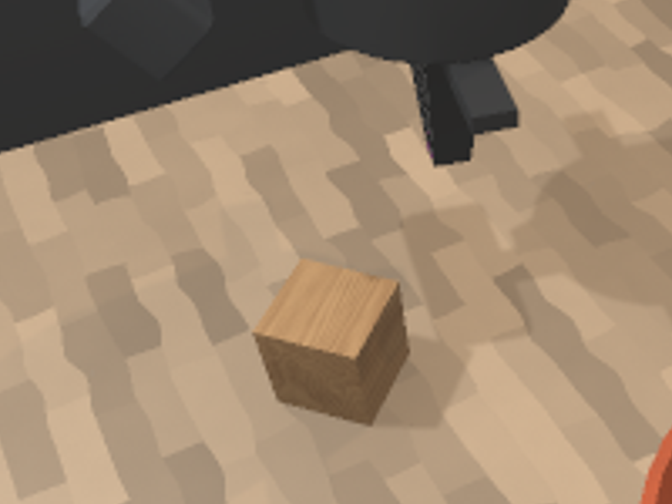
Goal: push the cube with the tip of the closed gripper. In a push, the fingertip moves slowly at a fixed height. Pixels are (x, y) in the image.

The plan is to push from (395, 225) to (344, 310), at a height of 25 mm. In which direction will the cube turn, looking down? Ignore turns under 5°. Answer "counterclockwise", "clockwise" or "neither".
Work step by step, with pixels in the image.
In the image, it goes mostly down.
The center of mass is at (336, 343). Projected to the push's height, it's at (332, 327).
The push's line passes through the center of mass.
Pushing down, through the center of mass, slides it with almost no turn.
Answer: neither
